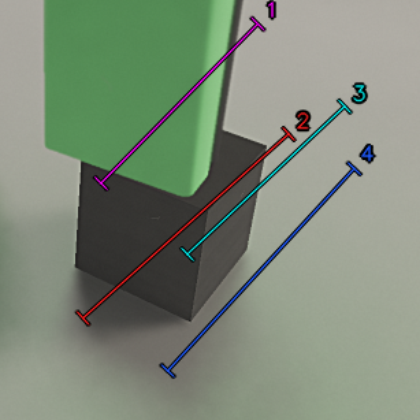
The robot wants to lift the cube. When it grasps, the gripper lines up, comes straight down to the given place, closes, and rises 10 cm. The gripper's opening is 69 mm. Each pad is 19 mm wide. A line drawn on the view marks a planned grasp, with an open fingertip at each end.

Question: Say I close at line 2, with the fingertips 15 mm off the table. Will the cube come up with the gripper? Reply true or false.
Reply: true
